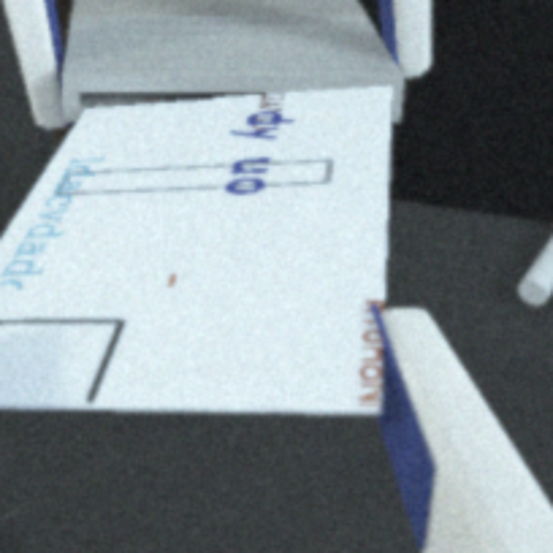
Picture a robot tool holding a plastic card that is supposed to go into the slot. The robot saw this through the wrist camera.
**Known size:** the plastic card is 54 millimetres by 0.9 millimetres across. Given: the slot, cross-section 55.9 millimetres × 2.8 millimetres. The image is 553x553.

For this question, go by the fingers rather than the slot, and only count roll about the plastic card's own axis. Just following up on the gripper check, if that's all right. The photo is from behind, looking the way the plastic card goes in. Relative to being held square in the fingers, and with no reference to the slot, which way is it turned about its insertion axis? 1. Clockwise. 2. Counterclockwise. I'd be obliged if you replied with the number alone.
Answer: 2
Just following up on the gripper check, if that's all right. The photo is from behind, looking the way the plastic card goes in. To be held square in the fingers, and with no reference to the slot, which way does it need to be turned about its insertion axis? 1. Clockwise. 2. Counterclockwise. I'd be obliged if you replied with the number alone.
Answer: 1
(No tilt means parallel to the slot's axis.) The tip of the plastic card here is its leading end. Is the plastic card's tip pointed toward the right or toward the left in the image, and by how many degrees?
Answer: Toward the right, 12.6°
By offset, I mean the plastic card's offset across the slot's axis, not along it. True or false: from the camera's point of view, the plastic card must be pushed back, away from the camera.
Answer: True
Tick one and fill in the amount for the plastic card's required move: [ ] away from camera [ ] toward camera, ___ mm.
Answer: Away from camera, 3 mm
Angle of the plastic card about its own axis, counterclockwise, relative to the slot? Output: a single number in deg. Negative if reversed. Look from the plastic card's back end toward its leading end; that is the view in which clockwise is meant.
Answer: 9.4
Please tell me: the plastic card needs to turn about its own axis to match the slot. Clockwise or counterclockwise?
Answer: Clockwise
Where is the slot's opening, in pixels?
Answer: (232, 99)
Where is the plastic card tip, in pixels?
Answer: (234, 98)
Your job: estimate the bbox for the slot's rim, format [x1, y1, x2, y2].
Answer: [79, 92, 386, 106]
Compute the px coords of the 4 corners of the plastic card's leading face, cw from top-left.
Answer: (95, 105), (382, 86), (382, 90), (96, 109)
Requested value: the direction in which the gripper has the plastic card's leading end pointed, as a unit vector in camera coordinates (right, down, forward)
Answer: [0.23, -0.39, 0.89]
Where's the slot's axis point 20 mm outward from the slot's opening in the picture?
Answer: (241, 146)
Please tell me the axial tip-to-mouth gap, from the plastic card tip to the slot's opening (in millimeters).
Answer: 6 mm
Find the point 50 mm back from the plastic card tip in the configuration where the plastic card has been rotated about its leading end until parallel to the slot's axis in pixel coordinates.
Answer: (265, 240)
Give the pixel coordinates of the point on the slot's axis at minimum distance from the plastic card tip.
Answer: (234, 112)
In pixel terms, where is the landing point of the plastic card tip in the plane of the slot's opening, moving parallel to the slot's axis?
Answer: (231, 85)
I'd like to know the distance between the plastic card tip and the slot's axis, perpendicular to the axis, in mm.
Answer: 3 mm
